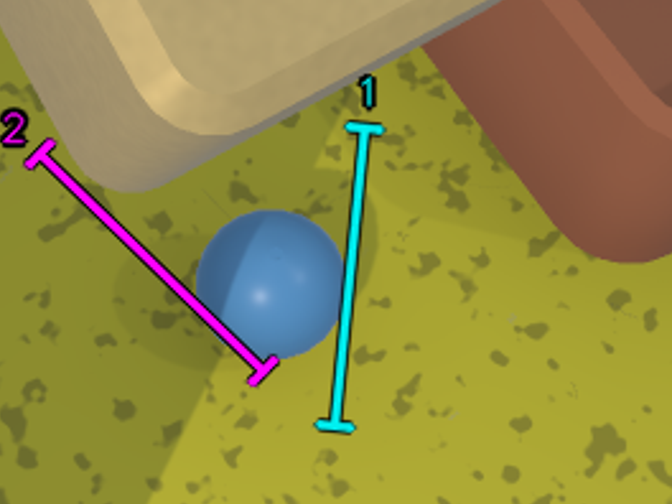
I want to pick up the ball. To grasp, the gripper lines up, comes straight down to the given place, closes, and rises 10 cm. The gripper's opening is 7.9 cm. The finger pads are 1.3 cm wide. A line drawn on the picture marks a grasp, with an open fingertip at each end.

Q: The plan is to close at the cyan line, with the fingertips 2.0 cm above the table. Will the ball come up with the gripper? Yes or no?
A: No
